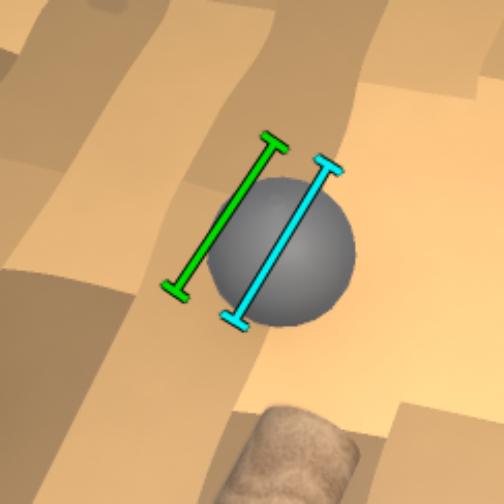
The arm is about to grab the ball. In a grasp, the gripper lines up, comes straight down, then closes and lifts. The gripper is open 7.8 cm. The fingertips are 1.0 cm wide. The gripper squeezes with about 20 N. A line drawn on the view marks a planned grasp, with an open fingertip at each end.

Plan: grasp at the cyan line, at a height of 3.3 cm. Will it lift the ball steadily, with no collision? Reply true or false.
true
